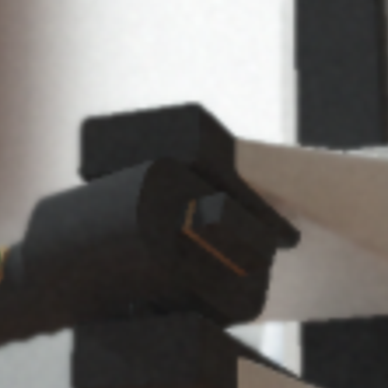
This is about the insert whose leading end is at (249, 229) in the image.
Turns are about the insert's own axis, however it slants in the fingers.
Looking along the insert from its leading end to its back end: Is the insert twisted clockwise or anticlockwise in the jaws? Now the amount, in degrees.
Clockwise, 17 degrees

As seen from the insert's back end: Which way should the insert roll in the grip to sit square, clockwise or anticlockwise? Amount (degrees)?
Clockwise, 17 degrees

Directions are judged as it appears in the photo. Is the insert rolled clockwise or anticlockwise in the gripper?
Clockwise

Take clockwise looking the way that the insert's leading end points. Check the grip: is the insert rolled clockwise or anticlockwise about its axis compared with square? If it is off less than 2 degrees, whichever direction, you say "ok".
Anticlockwise
